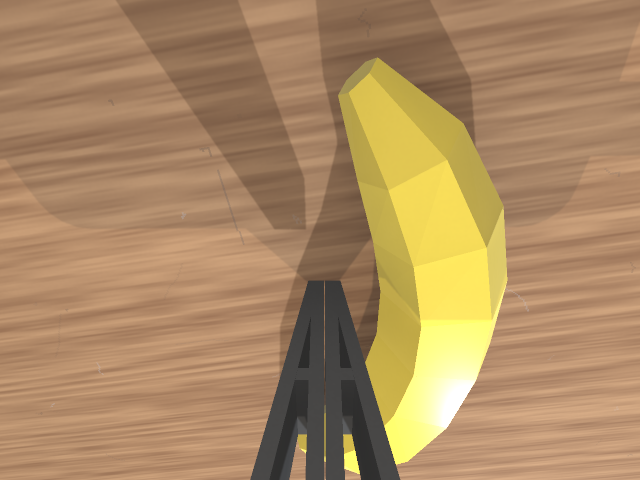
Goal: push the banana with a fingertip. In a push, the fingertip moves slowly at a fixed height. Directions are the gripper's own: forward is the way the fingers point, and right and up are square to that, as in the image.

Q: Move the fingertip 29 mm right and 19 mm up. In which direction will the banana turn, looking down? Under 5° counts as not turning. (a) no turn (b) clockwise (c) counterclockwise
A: b

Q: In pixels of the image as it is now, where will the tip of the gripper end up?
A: [458, 234]

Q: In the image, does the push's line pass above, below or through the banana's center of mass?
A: Above it

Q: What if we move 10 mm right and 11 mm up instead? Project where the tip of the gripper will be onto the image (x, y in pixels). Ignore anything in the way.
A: [367, 263]

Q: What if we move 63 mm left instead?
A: [59, 302]

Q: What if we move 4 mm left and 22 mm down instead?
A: [309, 365]

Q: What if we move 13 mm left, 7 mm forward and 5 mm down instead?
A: [274, 299]

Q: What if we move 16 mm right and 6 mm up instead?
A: [395, 283]
